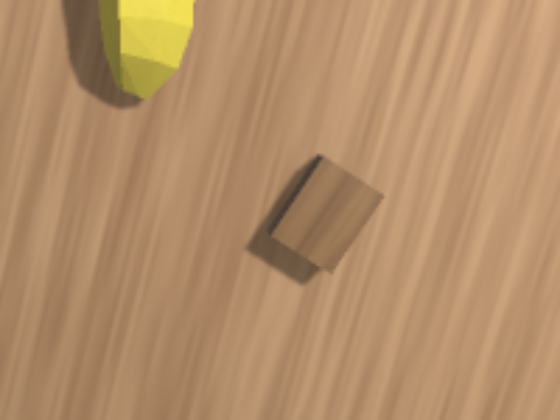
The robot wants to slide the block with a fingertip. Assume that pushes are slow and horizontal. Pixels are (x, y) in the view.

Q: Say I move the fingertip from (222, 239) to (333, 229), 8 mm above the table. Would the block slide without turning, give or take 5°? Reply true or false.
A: false
